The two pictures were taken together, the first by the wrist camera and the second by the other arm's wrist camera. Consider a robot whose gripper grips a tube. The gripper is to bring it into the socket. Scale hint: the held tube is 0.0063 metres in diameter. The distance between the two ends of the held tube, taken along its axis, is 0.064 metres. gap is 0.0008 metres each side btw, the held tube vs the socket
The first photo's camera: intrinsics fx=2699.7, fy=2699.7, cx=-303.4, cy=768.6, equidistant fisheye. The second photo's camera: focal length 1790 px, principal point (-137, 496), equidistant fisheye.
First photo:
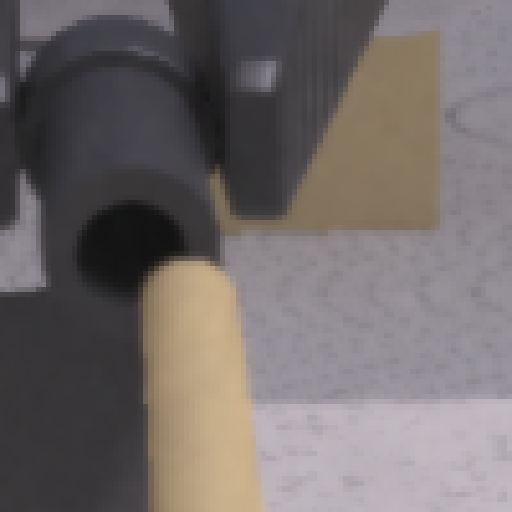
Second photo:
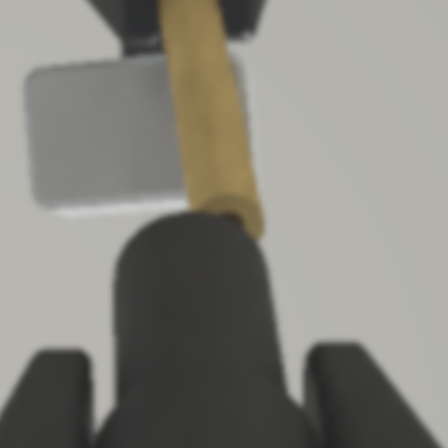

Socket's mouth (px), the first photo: (131, 254)
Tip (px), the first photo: (189, 304)
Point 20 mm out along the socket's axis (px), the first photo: (144, 360)
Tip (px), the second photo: (228, 226)
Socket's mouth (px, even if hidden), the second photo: (191, 281)
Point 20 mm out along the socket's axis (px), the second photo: (181, 177)
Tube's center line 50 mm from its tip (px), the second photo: (187, 3)
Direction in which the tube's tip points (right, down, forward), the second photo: [-0.09, 0.61, -0.79]
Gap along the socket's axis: 8.0 mm
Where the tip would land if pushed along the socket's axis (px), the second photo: (234, 270)
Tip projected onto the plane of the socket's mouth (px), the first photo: (182, 264)

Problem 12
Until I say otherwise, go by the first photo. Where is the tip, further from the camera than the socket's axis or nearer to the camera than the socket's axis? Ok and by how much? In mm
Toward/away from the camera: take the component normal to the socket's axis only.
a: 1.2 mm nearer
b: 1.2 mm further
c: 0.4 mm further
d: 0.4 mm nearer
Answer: b

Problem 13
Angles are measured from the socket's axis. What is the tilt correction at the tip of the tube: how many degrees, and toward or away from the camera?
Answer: 2.8° away from the camera

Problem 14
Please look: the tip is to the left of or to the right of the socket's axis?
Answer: Right

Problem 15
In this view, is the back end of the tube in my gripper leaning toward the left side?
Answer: Yes

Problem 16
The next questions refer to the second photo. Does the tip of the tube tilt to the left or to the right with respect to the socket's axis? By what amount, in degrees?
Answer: Right, 1.0°
